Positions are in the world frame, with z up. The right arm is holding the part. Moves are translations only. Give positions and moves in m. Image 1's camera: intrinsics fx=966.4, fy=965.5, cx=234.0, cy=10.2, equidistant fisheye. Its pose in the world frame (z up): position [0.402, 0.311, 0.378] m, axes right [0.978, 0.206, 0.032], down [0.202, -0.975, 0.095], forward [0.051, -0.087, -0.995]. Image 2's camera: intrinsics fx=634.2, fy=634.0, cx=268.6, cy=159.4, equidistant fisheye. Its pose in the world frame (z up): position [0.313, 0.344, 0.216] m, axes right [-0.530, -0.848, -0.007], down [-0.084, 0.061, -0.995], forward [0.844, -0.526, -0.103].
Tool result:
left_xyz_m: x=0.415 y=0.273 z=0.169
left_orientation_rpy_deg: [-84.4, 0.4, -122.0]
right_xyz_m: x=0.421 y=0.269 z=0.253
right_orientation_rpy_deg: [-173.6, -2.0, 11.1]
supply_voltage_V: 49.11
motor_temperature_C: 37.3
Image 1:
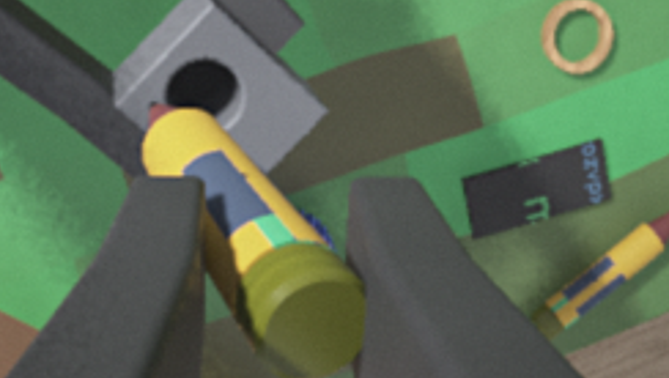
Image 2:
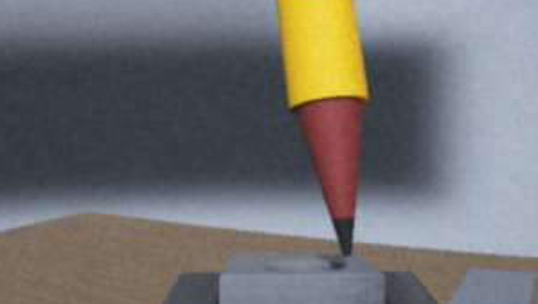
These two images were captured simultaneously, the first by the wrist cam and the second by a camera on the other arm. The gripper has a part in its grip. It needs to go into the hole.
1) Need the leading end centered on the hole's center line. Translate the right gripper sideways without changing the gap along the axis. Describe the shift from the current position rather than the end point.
x=0.010 y=0.003 z=-0.001

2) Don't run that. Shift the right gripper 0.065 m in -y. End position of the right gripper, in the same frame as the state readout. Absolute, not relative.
x=0.421 y=0.204 z=0.253
